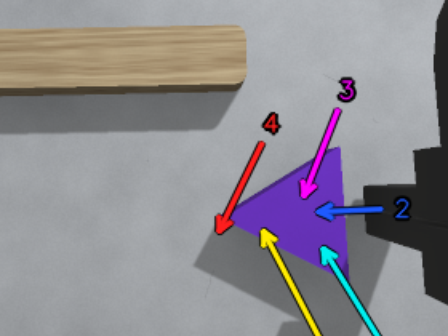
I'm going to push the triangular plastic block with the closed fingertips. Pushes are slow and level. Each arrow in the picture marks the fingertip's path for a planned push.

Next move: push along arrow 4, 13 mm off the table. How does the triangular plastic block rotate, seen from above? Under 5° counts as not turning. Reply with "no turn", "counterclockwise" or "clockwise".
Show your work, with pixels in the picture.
The push goes from (261, 143) to (219, 231).
In the picture, it goes mostly down.
The center of mass is at (298, 213).
The push's line passes left of the center of mass.
Pushing down, left of the center of mass, turns it counterclockwise.
Answer: counterclockwise
